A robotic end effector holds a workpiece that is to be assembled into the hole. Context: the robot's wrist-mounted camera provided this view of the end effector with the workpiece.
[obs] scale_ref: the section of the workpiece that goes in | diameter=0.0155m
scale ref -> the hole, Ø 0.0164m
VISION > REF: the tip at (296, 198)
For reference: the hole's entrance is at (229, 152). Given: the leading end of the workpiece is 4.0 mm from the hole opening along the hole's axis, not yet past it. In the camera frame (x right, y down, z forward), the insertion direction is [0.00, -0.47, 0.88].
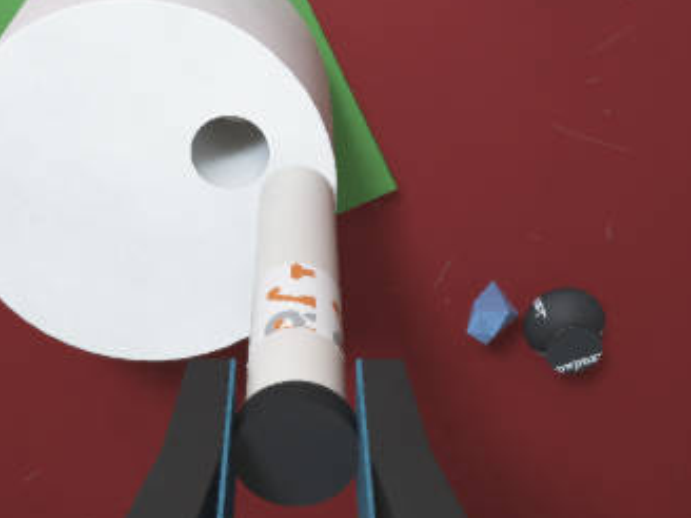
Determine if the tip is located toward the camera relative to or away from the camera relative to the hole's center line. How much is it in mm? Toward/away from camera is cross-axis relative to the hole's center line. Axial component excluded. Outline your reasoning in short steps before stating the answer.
Tip at (296, 198), hole at (229, 152)
Gap along the axis ≈ 4.0 mm
Pushed straight in, it lands at (296, 190)
Its miss has a component of 33.5 px away from the camera
Scale that way ≈ 4.45 px/mm
Offset = 33.5 / 4.45 = 7.5 mm
Answer: Away, 7.5 mm
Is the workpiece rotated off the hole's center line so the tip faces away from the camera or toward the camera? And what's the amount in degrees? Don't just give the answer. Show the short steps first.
If it were straight, the workpiece would be seen about 24° from end-on
It's seen about 24° from end-on
Its rear end leans 24 - 24 = 0°
Answer: 0°
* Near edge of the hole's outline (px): (231, 115)
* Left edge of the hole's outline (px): (190, 150)
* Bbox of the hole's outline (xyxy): [190, 115, 269, 189]
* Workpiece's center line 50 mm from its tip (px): (296, 315)
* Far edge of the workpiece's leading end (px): (294, 228)
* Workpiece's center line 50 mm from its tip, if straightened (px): (296, 315)
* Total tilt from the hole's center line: 0°
